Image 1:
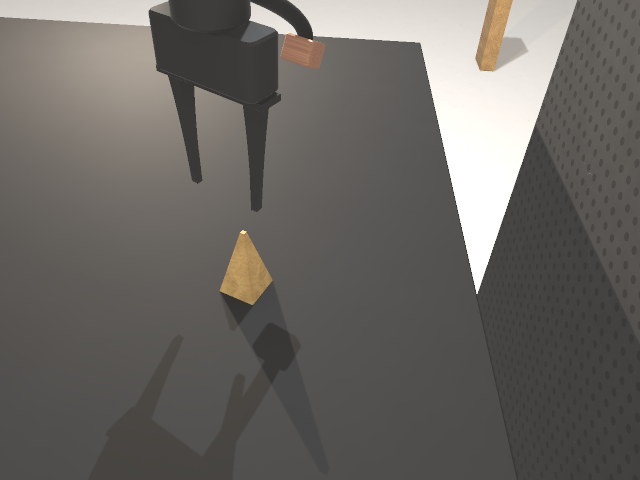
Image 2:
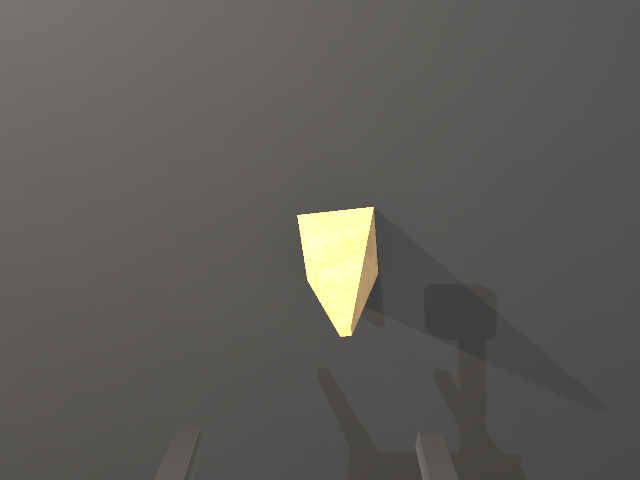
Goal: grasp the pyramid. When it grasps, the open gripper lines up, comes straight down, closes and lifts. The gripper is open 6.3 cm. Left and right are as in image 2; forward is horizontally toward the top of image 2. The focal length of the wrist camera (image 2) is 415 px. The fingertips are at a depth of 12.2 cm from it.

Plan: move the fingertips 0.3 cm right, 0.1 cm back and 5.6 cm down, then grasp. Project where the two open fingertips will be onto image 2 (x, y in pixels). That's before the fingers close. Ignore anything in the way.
(245, 322) and (397, 325)

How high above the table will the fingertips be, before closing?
5.9 cm

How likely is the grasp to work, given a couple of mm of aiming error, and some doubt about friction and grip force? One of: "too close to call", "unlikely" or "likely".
too close to call

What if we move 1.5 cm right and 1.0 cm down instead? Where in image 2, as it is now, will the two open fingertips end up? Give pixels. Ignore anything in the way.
(256, 409) and (456, 412)

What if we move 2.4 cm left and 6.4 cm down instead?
(186, 308) and (331, 310)
